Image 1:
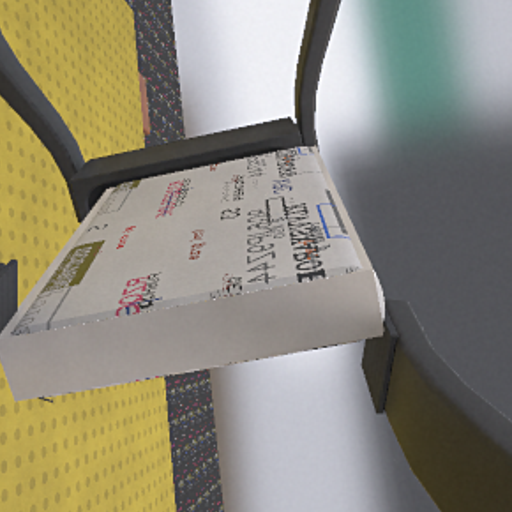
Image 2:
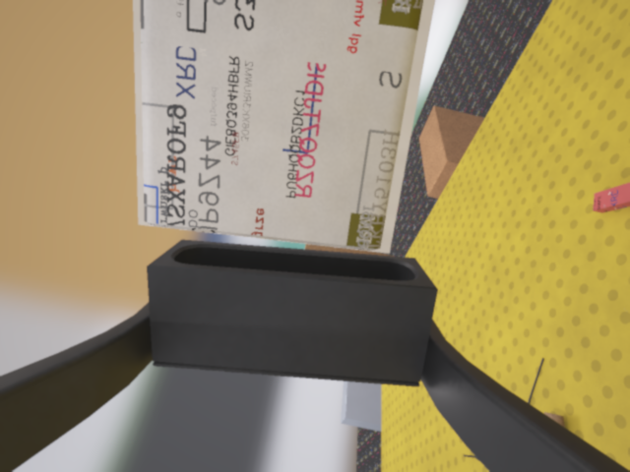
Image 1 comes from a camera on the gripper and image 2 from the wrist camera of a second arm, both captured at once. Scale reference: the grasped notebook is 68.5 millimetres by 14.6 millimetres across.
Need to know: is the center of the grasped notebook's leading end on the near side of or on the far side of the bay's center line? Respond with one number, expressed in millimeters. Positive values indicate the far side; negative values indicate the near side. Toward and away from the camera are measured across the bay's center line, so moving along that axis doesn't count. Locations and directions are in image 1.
-5
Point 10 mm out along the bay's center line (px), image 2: (297, 228)
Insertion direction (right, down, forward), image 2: [-0.08, 0.96, 0.28]
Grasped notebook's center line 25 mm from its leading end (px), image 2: (273, 142)
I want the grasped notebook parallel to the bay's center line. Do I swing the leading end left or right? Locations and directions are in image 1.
Left
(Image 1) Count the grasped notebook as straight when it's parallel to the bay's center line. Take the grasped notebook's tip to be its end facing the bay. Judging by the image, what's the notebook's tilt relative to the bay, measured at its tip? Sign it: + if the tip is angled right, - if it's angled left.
2°
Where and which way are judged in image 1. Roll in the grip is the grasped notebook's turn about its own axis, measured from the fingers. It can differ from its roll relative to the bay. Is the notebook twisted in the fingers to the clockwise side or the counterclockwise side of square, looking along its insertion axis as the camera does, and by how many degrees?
the counterclockwise side, 18 degrees
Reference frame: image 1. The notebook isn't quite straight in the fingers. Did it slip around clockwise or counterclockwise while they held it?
It slipped around counterclockwise, 18 degrees.
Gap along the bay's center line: 9 mm
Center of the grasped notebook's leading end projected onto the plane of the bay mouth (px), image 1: (216, 179)
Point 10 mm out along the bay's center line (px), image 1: (190, 199)
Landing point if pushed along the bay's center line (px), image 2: (265, 260)
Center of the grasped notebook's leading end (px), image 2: (266, 232)
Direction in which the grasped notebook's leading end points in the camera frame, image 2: [-0.11, 0.95, 0.27]
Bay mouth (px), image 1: (191, 190)
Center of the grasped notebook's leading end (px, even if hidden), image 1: (216, 186)
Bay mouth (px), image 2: (295, 260)
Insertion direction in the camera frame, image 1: [-0.01, -0.25, 0.97]
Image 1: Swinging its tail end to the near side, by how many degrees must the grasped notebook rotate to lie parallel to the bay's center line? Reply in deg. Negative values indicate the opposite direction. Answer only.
1
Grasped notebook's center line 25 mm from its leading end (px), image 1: (211, 211)
